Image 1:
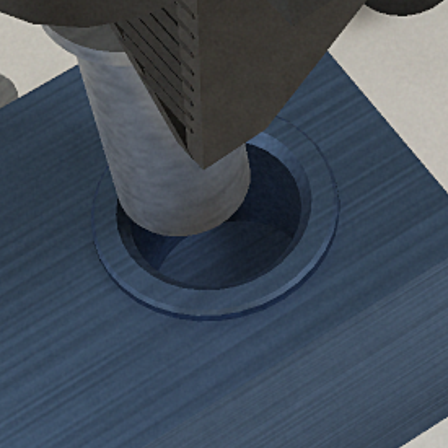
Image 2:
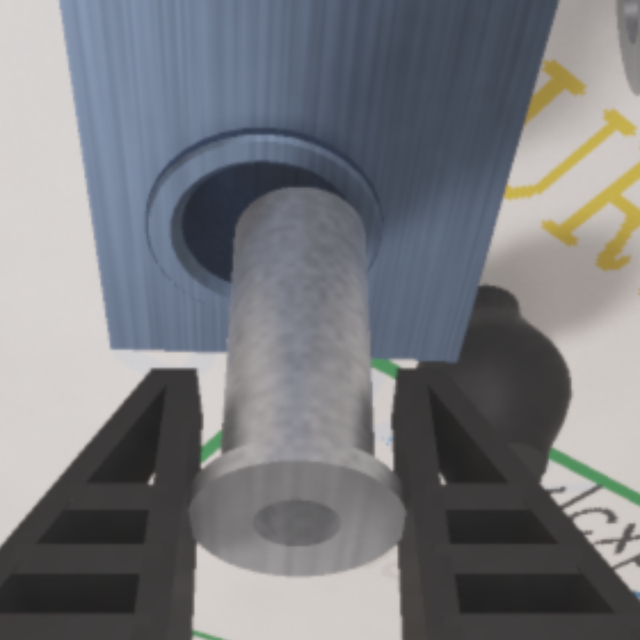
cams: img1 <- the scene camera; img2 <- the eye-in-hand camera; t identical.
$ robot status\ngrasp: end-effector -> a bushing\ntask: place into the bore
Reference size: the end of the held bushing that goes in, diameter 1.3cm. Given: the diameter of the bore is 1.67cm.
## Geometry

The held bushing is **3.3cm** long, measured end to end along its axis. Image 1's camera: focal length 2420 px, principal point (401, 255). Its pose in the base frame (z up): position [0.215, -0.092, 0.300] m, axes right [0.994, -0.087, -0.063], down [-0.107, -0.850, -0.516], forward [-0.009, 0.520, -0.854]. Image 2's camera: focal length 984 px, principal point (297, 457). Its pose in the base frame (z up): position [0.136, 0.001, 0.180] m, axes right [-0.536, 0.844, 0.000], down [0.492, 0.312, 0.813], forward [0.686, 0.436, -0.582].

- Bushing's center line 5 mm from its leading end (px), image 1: (176, 150)
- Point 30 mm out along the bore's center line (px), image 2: (256, 483)
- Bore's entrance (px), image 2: (263, 237)
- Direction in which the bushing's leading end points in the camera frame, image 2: [0.01, -0.81, 0.58]
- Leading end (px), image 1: (183, 178)
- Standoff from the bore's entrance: 1.2 mm
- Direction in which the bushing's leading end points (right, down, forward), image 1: [0.06, 0.51, 0.86]
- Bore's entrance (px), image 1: (213, 205)
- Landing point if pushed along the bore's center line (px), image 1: (185, 185)
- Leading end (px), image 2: (300, 239)
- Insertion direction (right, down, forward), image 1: [0.06, 0.52, 0.85]
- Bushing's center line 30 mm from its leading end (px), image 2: (297, 489)
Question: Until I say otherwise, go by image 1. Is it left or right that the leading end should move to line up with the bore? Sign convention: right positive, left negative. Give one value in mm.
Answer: +2.2
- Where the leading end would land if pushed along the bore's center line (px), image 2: (300, 231)
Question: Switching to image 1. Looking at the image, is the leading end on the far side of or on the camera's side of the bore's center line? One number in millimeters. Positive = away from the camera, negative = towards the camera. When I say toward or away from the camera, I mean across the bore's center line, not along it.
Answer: +3.0
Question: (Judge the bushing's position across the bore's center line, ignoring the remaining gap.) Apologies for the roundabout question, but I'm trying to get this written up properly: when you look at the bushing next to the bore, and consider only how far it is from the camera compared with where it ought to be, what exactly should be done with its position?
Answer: Move it closer to the camera
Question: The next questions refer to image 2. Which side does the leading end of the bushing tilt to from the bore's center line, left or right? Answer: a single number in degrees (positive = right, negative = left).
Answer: +1
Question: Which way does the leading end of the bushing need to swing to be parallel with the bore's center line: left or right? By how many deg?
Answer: Left, 1 deg
